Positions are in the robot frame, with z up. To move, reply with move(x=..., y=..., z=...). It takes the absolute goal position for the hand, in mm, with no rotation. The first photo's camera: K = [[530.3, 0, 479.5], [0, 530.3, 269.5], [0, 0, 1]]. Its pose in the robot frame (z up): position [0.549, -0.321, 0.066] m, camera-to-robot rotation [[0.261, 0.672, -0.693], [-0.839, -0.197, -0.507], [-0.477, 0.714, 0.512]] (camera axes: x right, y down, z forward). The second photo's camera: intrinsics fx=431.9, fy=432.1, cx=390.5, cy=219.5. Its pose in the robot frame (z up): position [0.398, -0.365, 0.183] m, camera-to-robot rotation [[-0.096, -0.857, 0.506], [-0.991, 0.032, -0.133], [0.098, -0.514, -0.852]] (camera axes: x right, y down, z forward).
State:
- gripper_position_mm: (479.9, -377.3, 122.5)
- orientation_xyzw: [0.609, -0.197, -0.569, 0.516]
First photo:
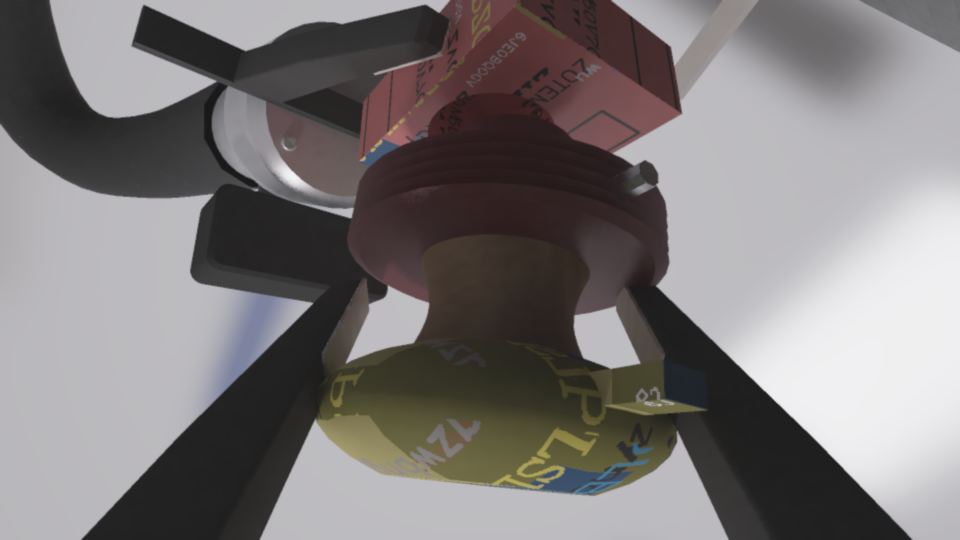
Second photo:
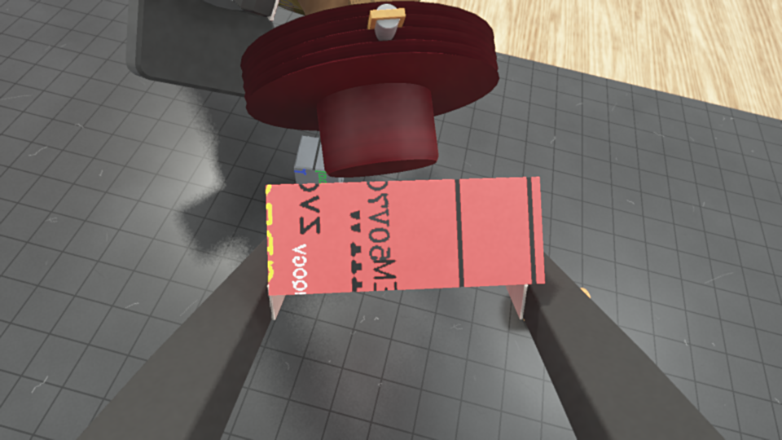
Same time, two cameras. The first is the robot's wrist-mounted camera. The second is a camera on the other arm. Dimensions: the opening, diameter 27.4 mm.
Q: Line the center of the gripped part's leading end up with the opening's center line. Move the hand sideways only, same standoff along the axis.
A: move(x=477.5, y=-375.3, z=126.9)

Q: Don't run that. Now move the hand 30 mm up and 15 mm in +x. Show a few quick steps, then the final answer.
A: Now at (479.9, -377.3, 122.5)
Move by (15.0, 0.0, 30.0)
x: 479.9 + 15.0 = 494.9
y: -377.3 + 0.0 = -377.3
z: 122.5 + 30.0 = 152.5
So: move(x=494.9, y=-377.3, z=152.5)
